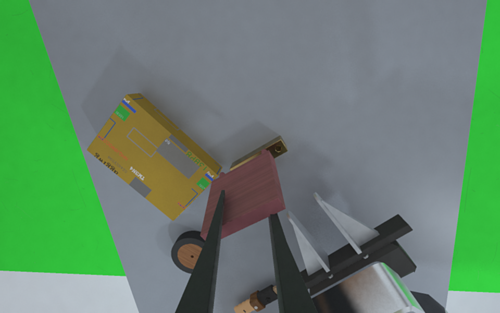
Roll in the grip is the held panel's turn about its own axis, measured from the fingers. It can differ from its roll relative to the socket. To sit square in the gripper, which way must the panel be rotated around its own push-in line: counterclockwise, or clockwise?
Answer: It must be rotated clockwise, by 32 degrees.
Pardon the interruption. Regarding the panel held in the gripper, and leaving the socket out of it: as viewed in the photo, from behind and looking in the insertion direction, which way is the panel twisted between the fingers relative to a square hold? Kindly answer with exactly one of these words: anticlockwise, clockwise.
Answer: anticlockwise
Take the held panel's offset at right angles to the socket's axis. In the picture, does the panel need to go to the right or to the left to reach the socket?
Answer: It needs to go to the right.
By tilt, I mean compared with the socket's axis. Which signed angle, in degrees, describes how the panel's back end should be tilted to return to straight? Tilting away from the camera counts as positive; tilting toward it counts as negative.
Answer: -9°
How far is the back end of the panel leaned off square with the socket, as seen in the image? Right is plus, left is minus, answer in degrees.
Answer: 8°
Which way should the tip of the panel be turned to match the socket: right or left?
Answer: Right
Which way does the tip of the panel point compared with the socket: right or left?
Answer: Left
